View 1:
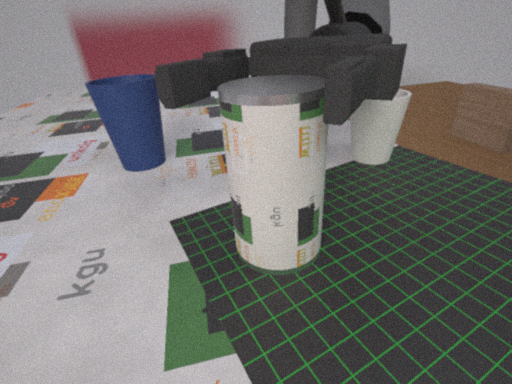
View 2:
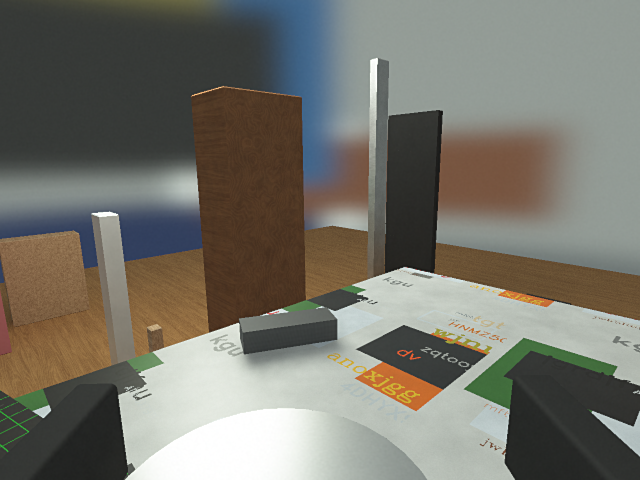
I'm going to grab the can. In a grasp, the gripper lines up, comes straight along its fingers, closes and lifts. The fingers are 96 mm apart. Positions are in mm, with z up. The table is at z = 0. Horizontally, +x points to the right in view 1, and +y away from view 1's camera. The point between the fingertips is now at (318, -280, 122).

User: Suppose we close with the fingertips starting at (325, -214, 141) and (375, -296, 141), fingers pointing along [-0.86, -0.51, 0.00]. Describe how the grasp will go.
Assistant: The fingers miss it, and close on air.
